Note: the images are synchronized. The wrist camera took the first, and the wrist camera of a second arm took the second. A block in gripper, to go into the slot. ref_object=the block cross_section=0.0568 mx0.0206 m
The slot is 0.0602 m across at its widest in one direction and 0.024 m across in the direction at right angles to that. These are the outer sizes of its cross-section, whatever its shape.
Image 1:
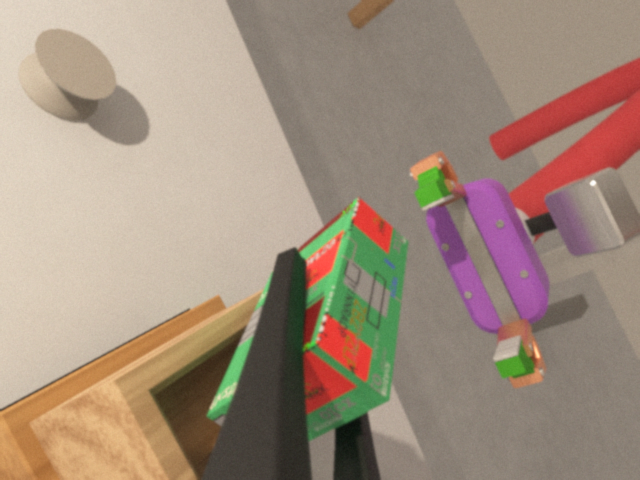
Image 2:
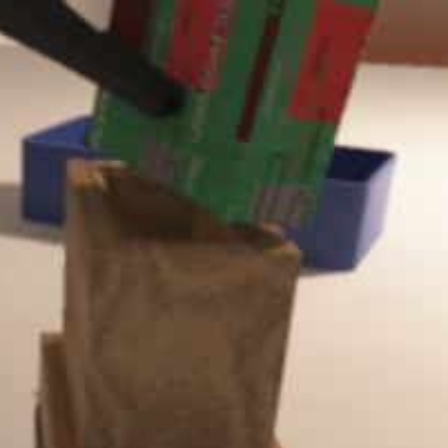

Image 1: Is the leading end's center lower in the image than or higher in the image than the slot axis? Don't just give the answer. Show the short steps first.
Leading end at [271, 353], slot at [257, 376]
Gap along the axis ≈ 5.0 mm
Pushed straight in, it lands at [260, 357]
Its miss has a component of 15.9 px up in the image
Scale that way ≈ 3.49 px/mm
Offset = 15.9 / 3.49 = 4.6 mm
Answer: Higher
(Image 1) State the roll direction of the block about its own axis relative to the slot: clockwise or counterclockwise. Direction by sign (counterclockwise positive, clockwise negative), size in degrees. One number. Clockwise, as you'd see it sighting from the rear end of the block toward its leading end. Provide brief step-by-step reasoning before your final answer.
Across its leading end, its midline runs from [245, 333] to [296, 371]
Matched to the slot, that would run from [251, 325] to [291, 381]
So it's rolled about 24° counterclockwise
Answer: 24
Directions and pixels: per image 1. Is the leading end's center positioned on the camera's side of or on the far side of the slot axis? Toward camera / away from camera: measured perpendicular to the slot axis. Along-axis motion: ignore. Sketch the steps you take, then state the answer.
Image 1: leading end at [271, 353], slot at [257, 376]
Image 2: leading end at [190, 182], slot at [168, 200]
Let g be the gap along the axis, d the offset away from image 1's camera, and s the offset downward in image 1
s ≈ -4.6 mm
In image 1 it looks 5.9 mm out along the axis: 0.69 g + 0.73 d + 0.02 s = 5.9
In image 2 it looks 4.0 mm out along the axis: 0.97 g - 0.24 d + 0.01 s = 4.0
Solving: g = 5.0 mm, d = 3.5 mm
Answer: Far side
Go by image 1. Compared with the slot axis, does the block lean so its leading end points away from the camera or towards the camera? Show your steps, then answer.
Leading end at [271, 353]
30 mm back along its center line: [339, 305]
If it were straight, that would be at [349, 320]
The difference has a component of 2.1 px towards the camera
At about 2.24 px/mm, that's 2.1 / 2.24 = 0.9 mm
Its rear end leans asin(0.9 / 30) = 2° that way, so its leading end points away from the camera
Answer: Away
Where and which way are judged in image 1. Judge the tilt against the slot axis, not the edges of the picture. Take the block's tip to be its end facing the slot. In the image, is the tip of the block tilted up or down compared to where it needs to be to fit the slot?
down
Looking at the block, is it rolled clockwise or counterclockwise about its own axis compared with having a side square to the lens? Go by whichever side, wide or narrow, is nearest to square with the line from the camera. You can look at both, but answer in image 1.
Counterclockwise
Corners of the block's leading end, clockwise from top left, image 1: [272, 272], [316, 307], [270, 458], [207, 416]
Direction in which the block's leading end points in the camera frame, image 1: [-0.64, 0.53, 0.55]
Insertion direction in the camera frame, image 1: [-0.72, 0.40, 0.56]
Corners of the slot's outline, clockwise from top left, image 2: [102, 167], [198, 169], [250, 240], [129, 239]
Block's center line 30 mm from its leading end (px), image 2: [226, 29]
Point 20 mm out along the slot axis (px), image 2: [175, 103]
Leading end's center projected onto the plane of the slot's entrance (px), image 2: [187, 205]
